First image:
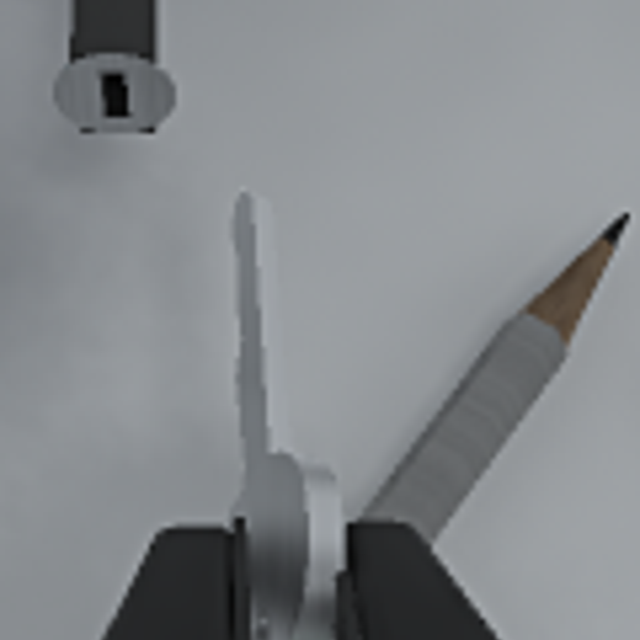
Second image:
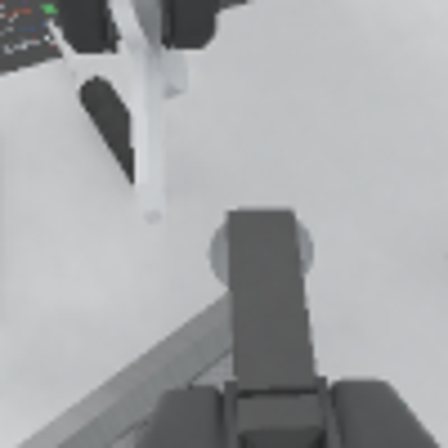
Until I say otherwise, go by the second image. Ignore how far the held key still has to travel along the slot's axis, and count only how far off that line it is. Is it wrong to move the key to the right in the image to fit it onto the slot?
No
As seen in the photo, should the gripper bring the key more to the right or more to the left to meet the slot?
It should bring it more to the right.
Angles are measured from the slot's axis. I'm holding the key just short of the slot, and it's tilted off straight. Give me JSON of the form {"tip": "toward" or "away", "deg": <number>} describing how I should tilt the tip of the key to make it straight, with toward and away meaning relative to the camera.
{"tip": "toward", "deg": 9.7}
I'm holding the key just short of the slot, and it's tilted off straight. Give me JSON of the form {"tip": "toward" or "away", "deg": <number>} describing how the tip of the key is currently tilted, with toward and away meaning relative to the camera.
{"tip": "away", "deg": 9.7}
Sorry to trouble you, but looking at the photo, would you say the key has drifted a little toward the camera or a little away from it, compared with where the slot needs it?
away
